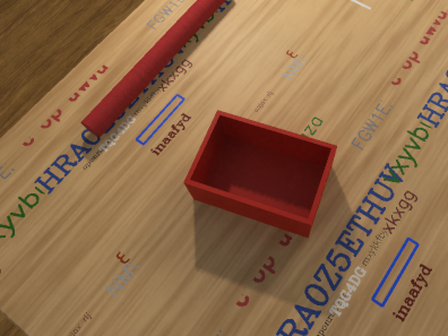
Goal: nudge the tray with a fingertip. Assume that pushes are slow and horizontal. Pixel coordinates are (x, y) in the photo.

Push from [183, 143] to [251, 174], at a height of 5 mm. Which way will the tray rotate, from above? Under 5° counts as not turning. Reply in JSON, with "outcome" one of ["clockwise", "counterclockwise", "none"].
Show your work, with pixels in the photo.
In the photo, it goes mostly right.
The center of mass is at [262, 175]. Projected to the push's height, it's at [263, 180].
The push's line passes through the center of mass.
Pushing right, through the center of mass, slides it with almost no turn.
Answer: {"outcome": "none"}
